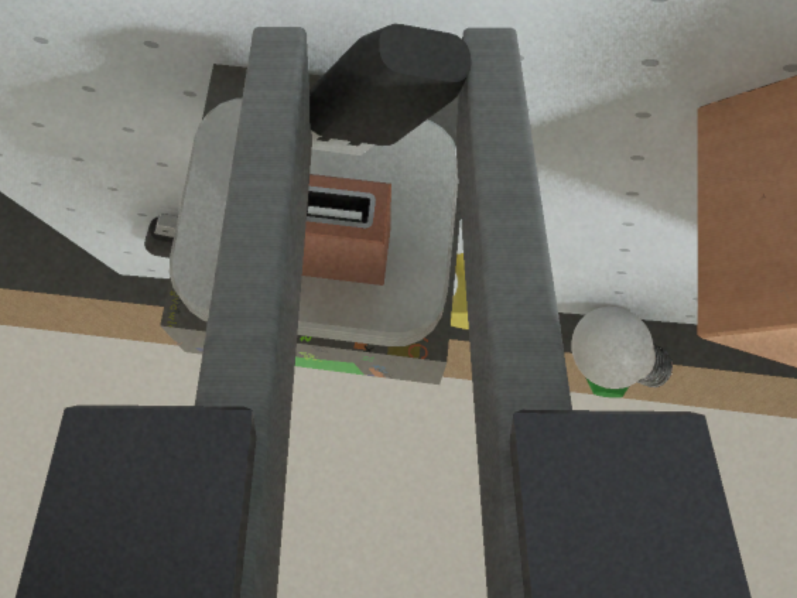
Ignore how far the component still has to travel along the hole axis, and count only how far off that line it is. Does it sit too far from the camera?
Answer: Yes.

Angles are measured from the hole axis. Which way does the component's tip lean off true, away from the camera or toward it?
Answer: Away

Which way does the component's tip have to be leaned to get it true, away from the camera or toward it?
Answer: Toward

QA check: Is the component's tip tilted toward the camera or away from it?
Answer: The tip is tilted 6° away from the camera.

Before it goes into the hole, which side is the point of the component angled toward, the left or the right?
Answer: It's angled toward the left.

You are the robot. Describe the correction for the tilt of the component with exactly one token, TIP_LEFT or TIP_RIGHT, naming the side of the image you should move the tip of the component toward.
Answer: TIP_RIGHT

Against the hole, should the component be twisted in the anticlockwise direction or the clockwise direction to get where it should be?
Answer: clockwise

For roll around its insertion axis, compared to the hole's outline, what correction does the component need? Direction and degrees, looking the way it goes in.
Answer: Clockwise 7°

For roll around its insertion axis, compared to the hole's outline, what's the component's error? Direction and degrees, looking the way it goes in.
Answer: Counterclockwise 7°
